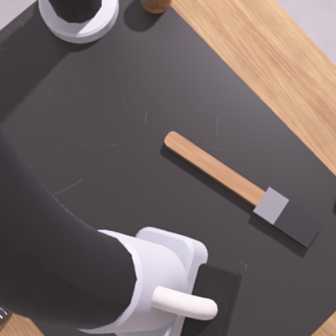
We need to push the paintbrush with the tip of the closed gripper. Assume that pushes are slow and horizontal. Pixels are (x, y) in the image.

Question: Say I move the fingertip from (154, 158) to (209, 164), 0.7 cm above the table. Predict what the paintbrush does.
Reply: It slides, and turns clockwise by about 10° (seen from above).
